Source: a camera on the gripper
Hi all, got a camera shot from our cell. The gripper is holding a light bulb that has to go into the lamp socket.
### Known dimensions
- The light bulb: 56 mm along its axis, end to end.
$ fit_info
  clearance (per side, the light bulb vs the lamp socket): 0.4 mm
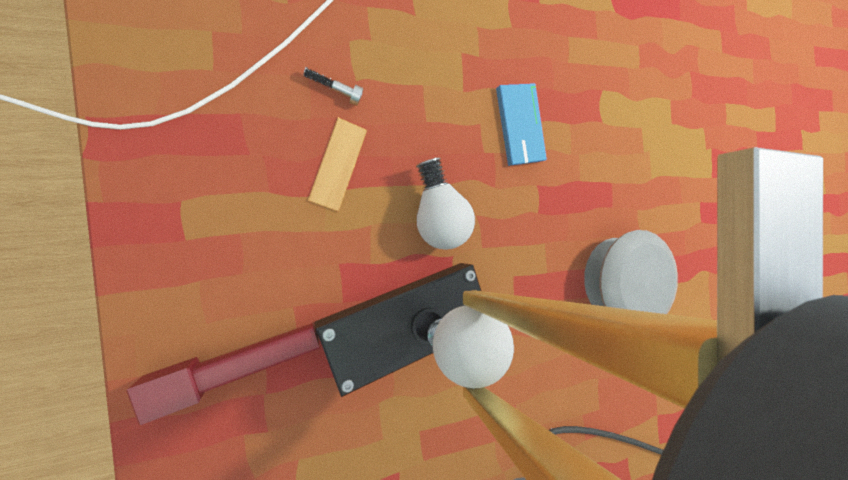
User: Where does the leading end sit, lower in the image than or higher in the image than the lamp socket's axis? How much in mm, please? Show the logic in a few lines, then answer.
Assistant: Leading end at (441, 334), lamp socket at (429, 326)
Gap along the axis ≈ 18.0 mm
Pushed straight in, it lands at (429, 326)
Its miss has a component of 0.2 px down in the image
Scale that way ≈ 1.66 px/mm
Offset = 0.2 / 1.66 = 0.1 mm
Final answer: Lower, 0.1 mm

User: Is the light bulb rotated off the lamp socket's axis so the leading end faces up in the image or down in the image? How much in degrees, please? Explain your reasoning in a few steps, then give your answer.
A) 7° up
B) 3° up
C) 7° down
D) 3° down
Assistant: Leading end at (441, 334)
50 mm back along its center line: (485, 349)
If it were straight, that would be at (485, 363)
The difference has a component of 13.3 px up in the image
At about 2.35 px/mm, that's 13.3 / 2.35 = 5.7 mm
Its back end leans asin(5.7 / 50) = 7° that way, so its leading end points down in the image
Final answer: C
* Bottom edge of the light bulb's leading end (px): (441, 348)
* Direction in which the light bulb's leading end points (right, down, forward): [-0.33, 0.11, 0.94]
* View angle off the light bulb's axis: 23°
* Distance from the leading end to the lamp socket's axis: 0.1 mm
